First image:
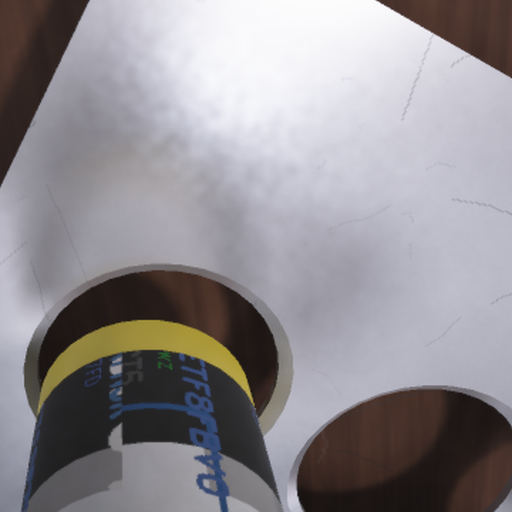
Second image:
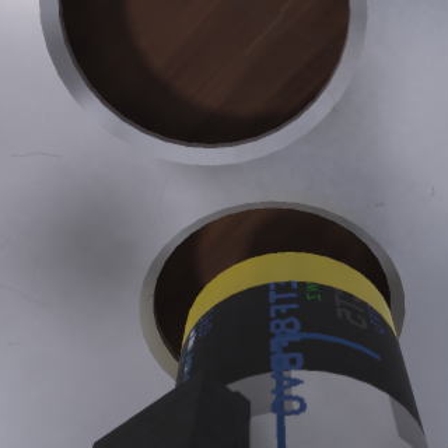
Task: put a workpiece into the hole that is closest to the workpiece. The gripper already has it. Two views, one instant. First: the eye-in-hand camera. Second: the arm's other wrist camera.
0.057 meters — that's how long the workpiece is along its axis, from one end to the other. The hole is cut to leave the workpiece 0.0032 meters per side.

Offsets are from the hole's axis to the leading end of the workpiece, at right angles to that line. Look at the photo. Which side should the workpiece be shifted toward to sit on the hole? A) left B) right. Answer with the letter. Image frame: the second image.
A

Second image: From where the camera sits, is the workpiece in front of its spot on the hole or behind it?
behind

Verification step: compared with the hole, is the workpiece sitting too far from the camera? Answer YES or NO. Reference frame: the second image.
YES

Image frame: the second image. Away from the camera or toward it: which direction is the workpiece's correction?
Toward the camera.
